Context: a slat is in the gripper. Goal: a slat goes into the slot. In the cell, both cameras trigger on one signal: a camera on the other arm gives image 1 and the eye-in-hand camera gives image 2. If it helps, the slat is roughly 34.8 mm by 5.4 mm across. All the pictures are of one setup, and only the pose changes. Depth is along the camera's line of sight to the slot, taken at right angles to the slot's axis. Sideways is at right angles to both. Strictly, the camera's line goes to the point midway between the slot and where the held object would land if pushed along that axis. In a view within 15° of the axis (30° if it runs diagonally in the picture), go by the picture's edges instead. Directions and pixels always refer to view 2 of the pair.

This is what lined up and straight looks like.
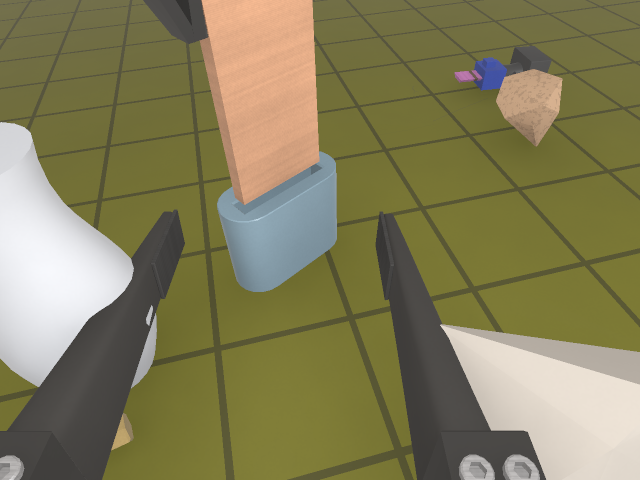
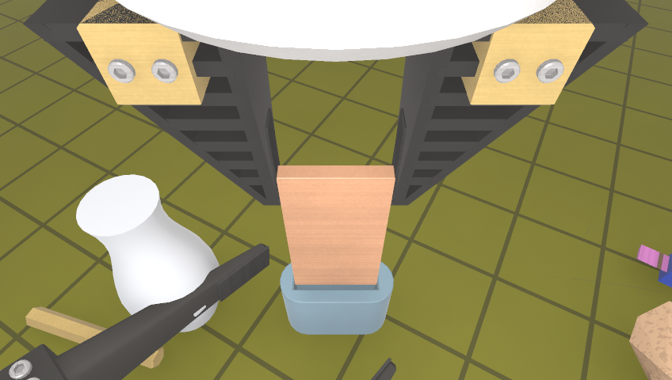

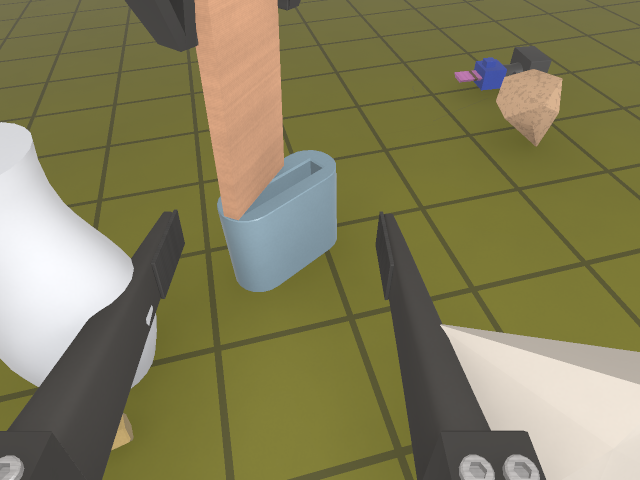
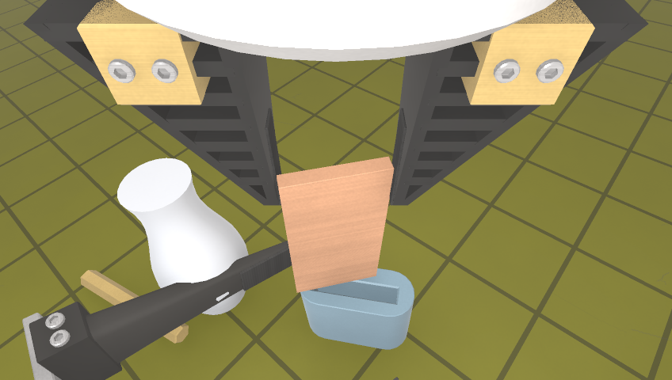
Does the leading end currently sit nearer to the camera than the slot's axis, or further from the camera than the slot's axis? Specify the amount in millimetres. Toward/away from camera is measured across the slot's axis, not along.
4.7 mm further
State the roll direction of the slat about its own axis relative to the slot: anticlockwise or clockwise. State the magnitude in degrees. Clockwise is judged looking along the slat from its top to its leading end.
25° anticlockwise
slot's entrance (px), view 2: [354, 288]
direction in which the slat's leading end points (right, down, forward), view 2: [0.00, 0.63, 0.78]
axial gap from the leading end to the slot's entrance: 1.2 mm

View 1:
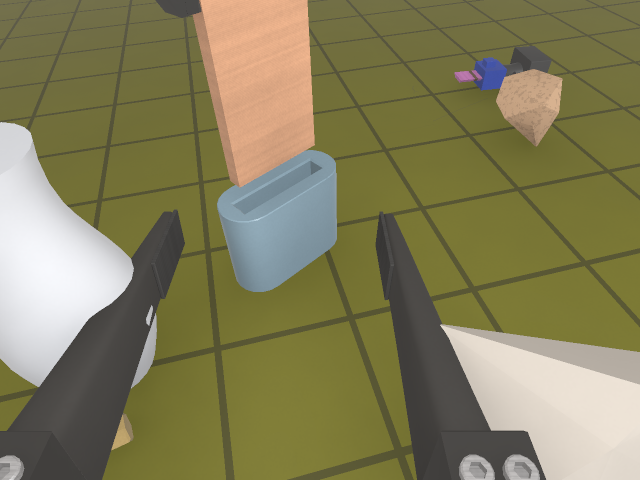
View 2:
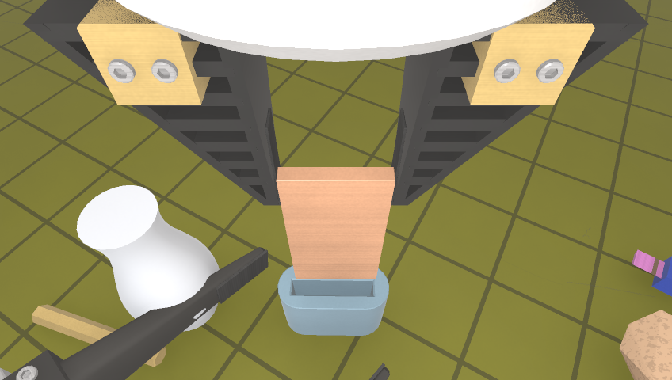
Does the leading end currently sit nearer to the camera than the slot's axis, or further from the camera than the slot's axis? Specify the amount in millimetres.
3.7 mm further
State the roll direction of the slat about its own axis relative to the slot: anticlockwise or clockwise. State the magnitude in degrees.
1° anticlockwise
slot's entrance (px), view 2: [332, 287]
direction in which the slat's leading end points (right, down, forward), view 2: [0.00, 0.59, 0.81]
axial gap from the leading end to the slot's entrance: 6.9 mm

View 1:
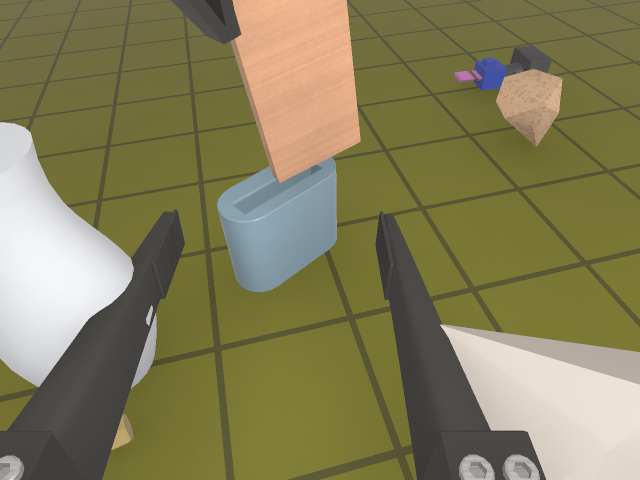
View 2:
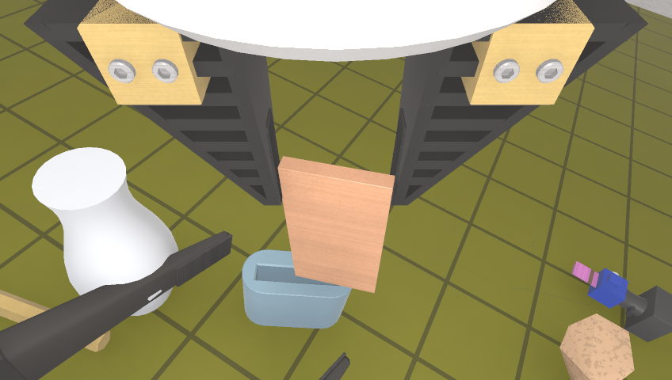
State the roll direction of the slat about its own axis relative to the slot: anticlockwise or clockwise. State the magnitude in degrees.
14° clockwise
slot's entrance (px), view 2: [298, 274]
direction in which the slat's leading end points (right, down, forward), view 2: [0.00, 0.63, 0.78]
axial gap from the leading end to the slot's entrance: 4.5 mm

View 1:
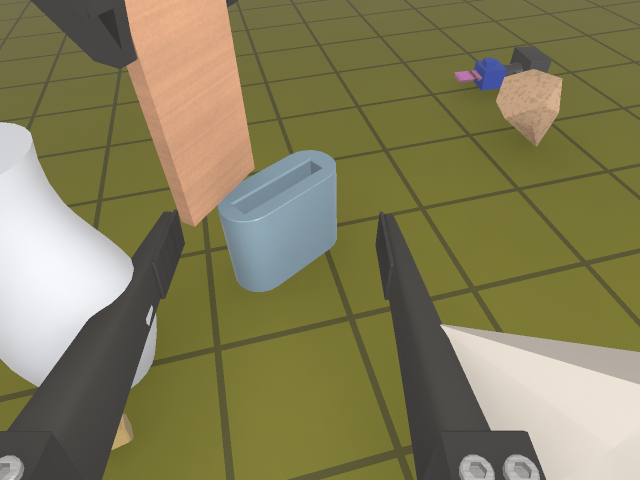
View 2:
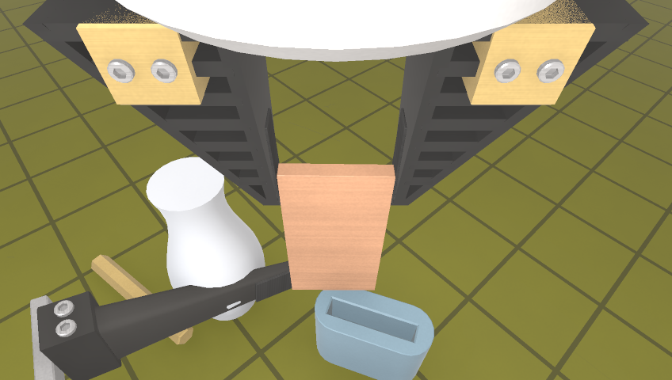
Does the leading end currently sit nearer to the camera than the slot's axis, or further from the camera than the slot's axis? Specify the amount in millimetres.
12.2 mm further
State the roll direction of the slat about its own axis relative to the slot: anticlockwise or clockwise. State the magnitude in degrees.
19° anticlockwise
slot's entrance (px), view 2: [371, 318]
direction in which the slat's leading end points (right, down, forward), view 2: [-0.02, 0.67, 0.74]
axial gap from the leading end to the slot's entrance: 2.2 mm

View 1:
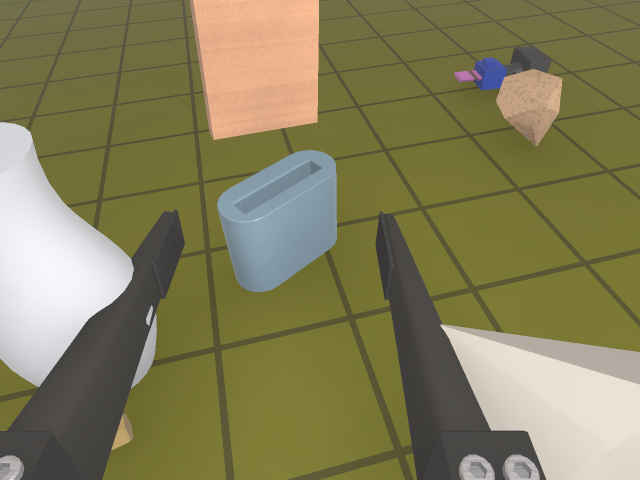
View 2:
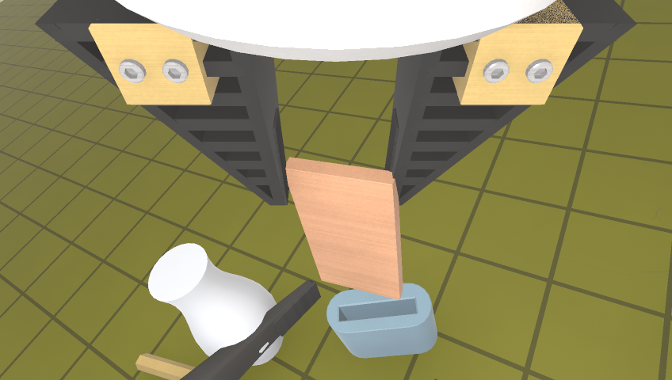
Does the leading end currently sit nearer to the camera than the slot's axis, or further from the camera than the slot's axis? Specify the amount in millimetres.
2.0 mm further
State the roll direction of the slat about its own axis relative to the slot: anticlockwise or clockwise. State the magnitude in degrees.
19° clockwise
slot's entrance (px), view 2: [376, 309]
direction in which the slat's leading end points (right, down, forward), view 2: [0.15, 0.67, 0.73]
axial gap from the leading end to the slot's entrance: 23.5 mm
